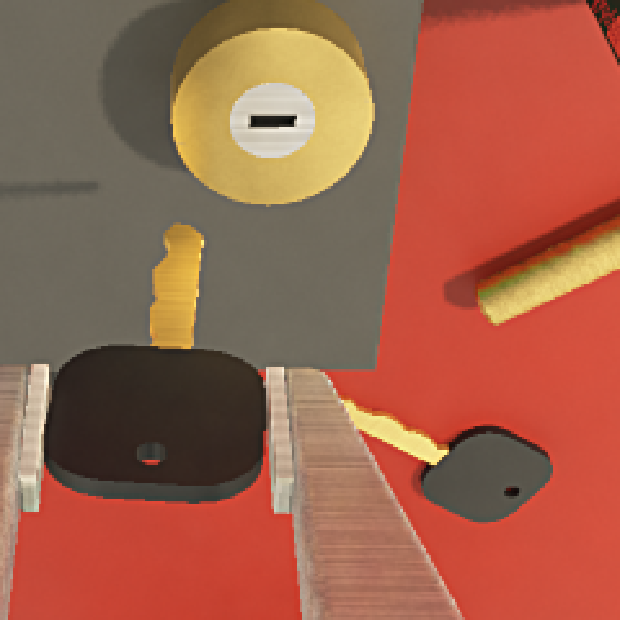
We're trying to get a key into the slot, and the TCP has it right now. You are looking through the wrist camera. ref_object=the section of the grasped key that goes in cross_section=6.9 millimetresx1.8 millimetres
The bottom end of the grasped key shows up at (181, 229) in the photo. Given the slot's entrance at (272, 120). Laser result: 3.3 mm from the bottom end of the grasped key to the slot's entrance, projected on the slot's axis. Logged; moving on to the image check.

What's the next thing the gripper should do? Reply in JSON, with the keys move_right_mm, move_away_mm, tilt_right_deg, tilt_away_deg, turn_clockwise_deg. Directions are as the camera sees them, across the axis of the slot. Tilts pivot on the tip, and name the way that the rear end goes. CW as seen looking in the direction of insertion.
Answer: {"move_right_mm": 14.9, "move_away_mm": -16.3, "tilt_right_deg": 4, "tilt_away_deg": 4, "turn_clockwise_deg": -1}
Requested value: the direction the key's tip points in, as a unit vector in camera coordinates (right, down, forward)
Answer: [0.07, -0.61, 0.79]
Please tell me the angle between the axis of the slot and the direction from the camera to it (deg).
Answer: 30.9 degrees
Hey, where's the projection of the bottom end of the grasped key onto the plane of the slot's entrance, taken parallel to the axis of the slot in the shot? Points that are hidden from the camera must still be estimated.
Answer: (181, 217)
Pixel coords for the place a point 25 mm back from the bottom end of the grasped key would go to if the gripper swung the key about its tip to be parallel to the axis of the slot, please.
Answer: (183, 330)
